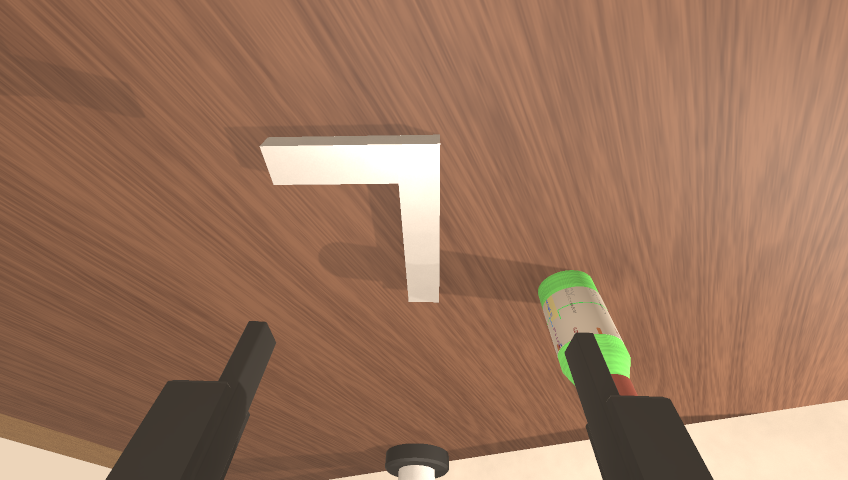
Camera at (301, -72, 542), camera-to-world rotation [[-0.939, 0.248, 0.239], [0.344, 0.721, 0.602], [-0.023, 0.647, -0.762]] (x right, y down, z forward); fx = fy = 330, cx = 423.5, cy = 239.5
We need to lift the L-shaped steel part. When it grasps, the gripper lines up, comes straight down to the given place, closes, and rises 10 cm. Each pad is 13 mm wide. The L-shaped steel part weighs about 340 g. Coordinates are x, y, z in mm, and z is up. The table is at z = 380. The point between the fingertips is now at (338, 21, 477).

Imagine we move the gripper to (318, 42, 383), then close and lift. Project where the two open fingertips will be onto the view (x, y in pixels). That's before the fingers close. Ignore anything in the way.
(382, 208) and (558, 214)

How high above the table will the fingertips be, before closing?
3 mm

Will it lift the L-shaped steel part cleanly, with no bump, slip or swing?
Yes

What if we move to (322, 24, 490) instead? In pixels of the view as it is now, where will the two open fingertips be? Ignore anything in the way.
(304, 365) and (636, 376)

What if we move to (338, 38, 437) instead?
(326, 279) and (545, 287)

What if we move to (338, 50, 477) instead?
(318, 373) and (575, 382)

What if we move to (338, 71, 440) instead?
(358, 325) and (554, 332)
